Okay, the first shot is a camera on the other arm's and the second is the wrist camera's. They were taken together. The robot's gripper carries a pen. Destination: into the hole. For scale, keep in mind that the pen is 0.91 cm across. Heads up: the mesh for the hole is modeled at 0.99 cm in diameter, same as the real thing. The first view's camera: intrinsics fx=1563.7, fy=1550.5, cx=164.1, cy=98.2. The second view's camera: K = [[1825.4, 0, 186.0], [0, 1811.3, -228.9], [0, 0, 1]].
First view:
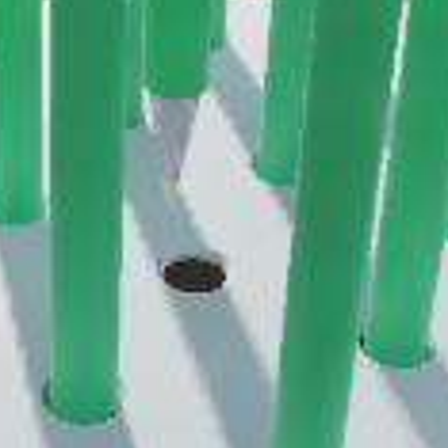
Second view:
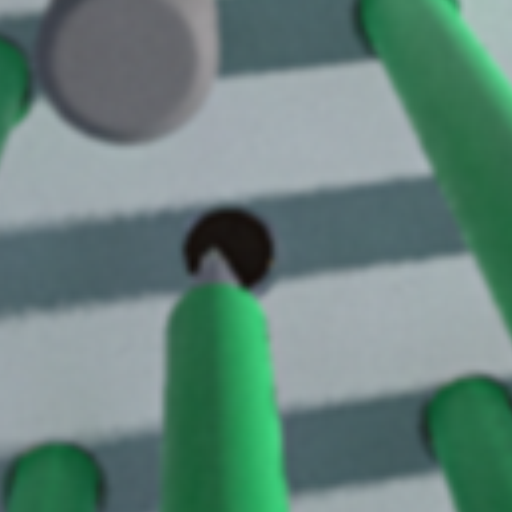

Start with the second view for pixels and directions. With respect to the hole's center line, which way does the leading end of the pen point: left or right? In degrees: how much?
0°
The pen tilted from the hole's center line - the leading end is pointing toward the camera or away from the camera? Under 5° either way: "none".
none
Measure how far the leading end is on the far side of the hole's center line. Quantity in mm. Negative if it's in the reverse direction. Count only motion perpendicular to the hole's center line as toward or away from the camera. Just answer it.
-4.7
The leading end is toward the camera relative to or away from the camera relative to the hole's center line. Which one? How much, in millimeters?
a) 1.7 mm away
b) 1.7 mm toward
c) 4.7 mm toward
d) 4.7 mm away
c
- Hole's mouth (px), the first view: (194, 268)
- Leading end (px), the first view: (169, 207)
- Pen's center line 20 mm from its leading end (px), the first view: (175, 90)
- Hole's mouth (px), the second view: (228, 255)
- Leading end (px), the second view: (213, 253)
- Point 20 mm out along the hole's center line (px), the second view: (233, 323)
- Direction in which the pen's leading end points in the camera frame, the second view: [0.00, -0.07, 1.00]
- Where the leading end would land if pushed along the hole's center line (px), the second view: (211, 213)
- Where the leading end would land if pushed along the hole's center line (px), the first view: (166, 277)
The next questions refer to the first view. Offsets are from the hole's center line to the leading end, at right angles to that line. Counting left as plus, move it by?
-4.2 mm
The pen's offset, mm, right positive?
-4.2 mm
